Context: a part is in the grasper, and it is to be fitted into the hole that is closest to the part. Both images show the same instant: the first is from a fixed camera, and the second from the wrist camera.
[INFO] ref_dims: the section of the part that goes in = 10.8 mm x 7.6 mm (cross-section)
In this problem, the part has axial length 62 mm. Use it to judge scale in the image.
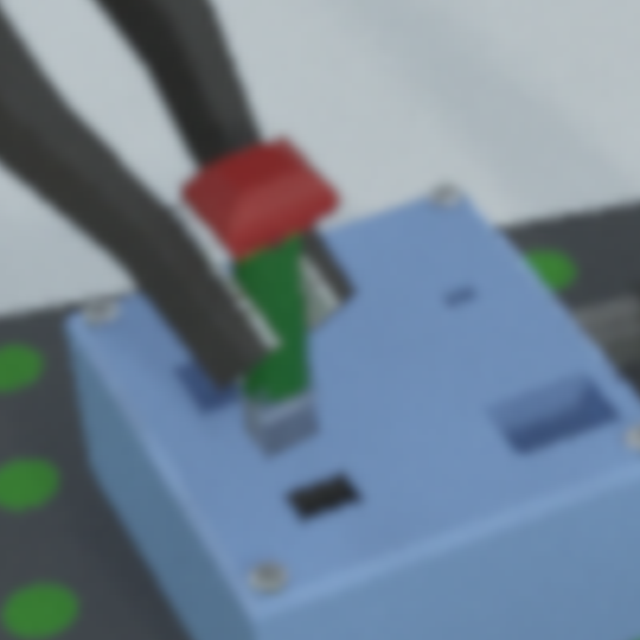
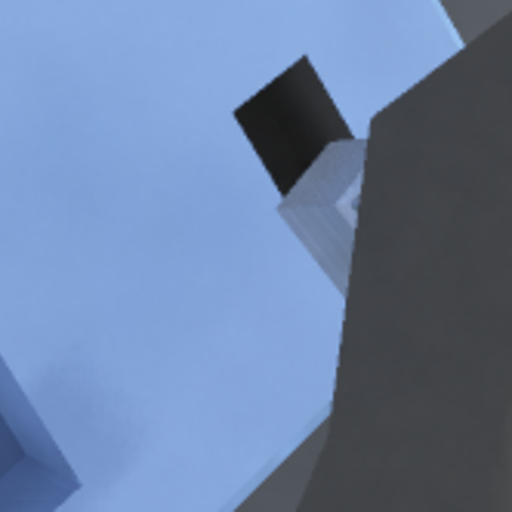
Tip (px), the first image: (282, 434)
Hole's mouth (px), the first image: (322, 496)
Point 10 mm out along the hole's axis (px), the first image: (316, 452)
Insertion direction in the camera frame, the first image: [0.11, 0.88, 0.46]
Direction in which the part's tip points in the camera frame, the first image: [0.07, 0.83, 0.56]
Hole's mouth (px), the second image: (302, 139)
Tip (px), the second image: (337, 223)
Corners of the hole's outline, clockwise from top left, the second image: (231, 112), (305, 53), (370, 164), (299, 226)
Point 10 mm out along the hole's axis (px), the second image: (358, 139)
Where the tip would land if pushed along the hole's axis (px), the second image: (275, 216)
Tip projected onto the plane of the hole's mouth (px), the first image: (289, 484)
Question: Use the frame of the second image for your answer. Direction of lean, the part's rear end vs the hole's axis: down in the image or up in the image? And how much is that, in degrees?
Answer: Up, 4°
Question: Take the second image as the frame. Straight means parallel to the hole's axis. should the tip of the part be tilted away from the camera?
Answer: yes
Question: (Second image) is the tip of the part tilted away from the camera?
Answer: no
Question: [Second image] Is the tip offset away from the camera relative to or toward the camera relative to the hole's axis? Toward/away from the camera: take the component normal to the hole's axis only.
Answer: Toward
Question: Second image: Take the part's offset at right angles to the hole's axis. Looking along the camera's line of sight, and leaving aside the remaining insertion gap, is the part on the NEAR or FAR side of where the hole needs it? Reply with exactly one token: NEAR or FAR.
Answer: NEAR
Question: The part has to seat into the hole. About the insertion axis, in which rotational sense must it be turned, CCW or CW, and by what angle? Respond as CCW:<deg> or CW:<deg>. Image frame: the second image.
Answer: CW:7
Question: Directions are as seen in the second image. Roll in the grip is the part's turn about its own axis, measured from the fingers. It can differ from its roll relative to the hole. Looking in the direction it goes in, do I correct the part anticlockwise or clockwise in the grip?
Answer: anticlockwise
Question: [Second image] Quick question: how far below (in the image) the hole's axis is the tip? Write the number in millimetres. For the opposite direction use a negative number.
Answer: 6.9
